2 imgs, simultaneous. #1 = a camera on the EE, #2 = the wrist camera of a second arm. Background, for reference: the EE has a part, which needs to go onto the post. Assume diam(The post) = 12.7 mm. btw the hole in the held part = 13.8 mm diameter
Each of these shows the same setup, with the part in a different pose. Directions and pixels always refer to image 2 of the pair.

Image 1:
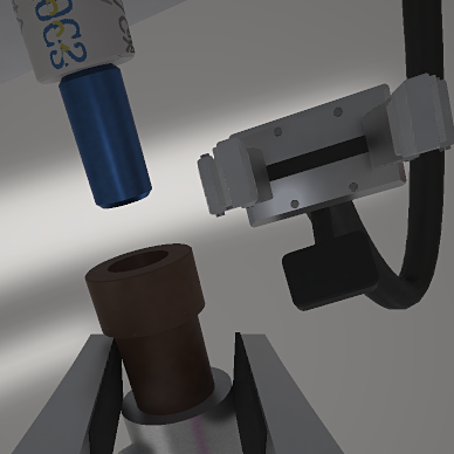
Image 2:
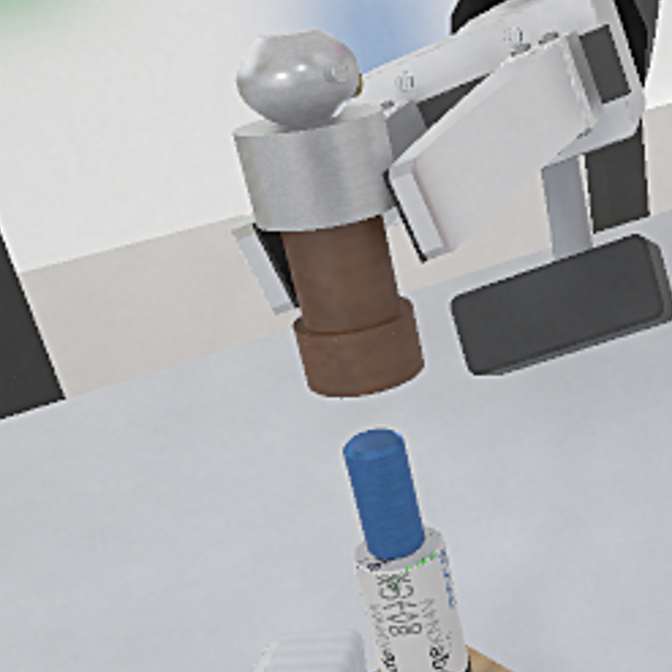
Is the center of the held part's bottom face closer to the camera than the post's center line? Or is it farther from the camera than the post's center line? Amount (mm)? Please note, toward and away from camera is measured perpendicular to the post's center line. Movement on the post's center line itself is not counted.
Farther, 5.5 mm

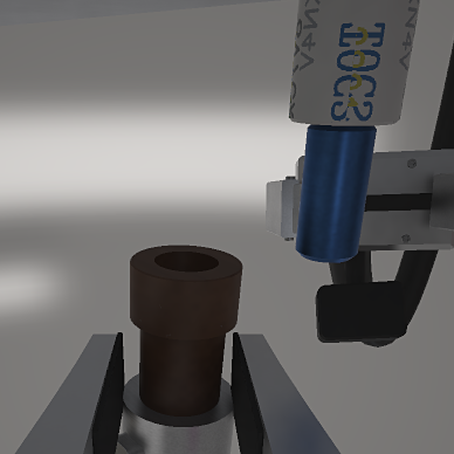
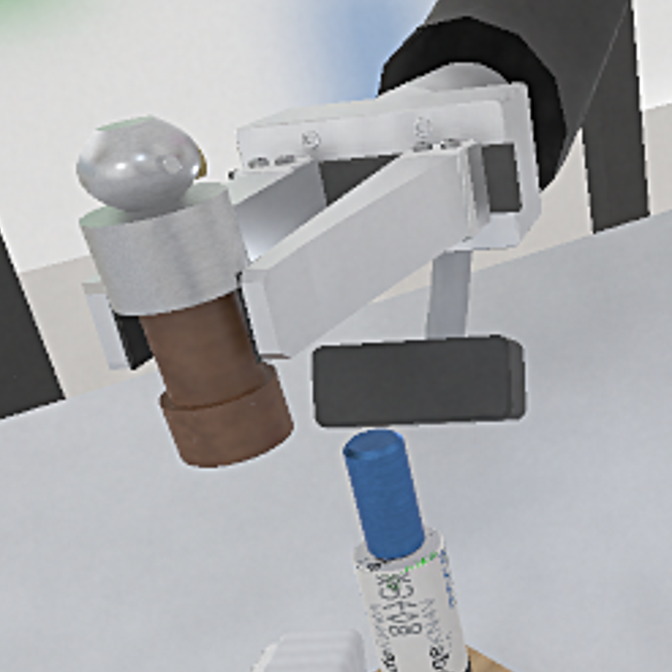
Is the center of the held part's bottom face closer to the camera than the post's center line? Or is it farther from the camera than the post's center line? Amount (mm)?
Farther, 12.8 mm

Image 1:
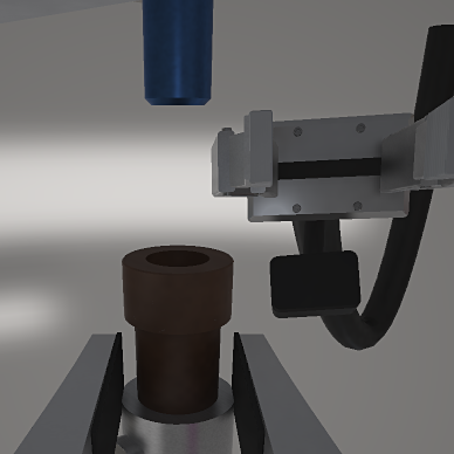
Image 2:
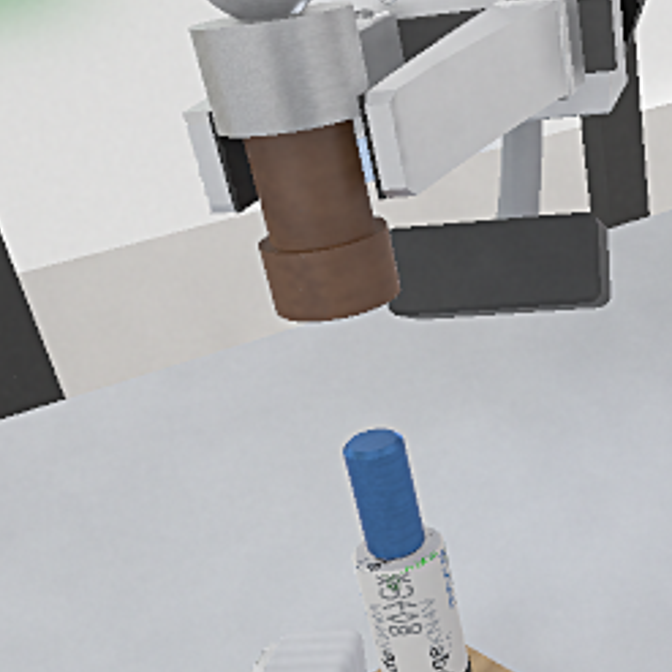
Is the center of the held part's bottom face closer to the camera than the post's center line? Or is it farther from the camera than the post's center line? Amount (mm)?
0.0 mm

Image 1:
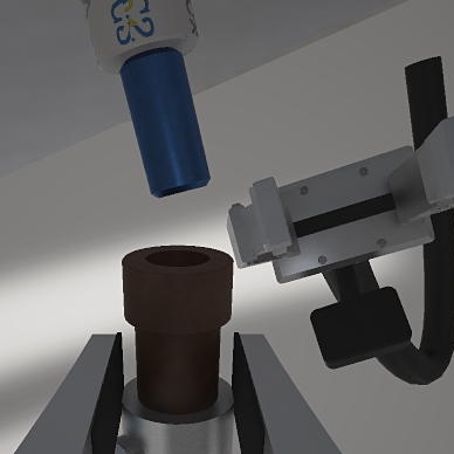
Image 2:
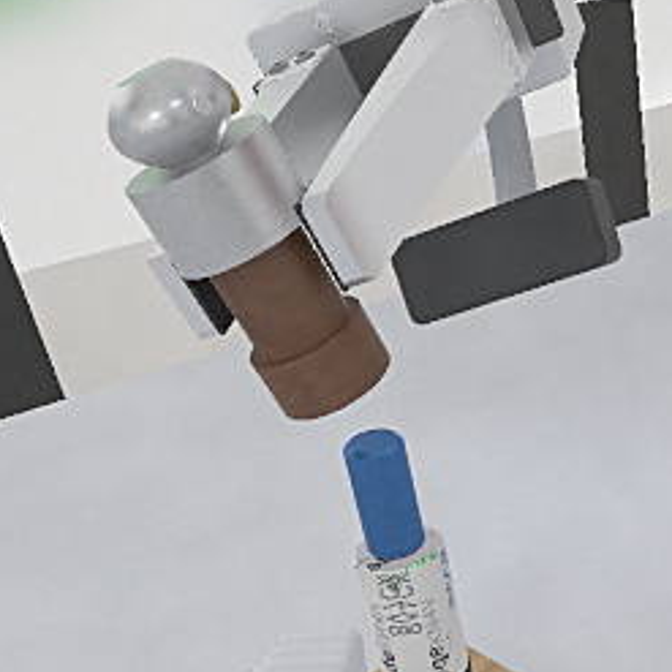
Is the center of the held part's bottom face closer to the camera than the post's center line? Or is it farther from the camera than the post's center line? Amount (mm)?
Farther, 1.2 mm

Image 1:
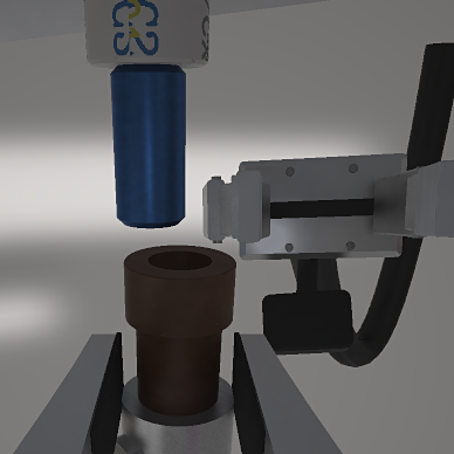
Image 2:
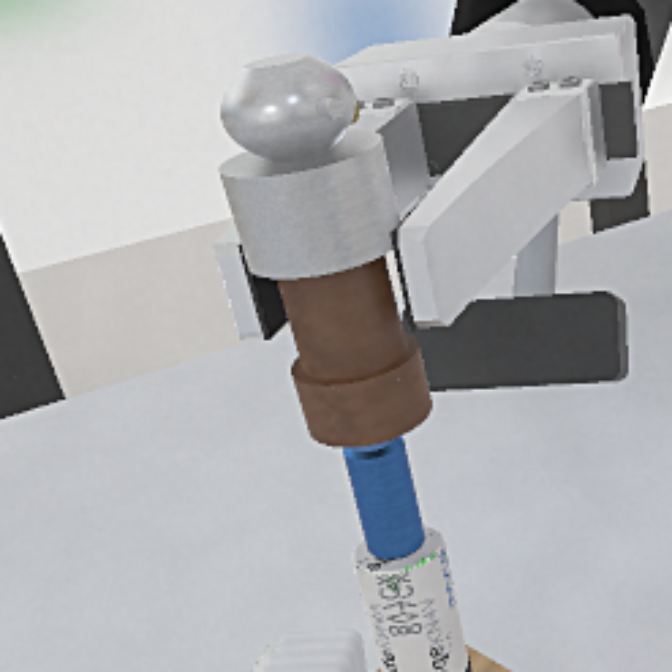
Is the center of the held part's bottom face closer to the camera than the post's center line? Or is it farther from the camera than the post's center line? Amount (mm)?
Closer, 12.1 mm

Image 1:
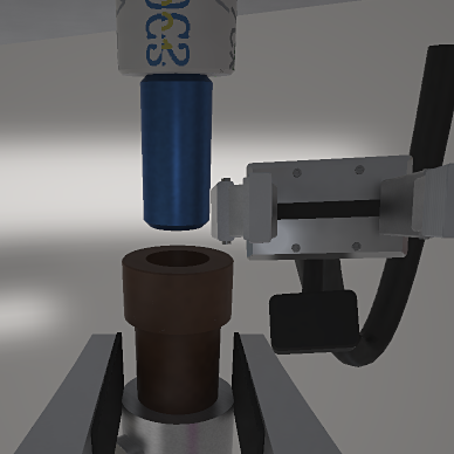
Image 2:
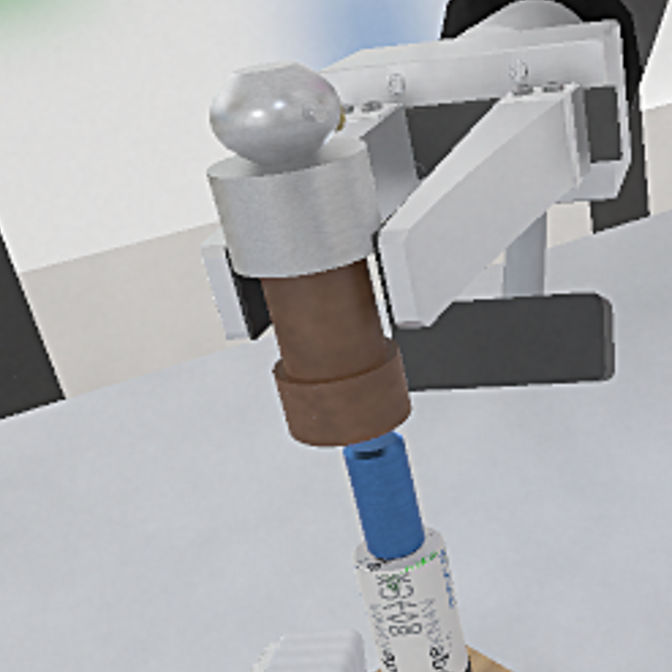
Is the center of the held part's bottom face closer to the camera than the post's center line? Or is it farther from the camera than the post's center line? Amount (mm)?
Closer, 7.7 mm
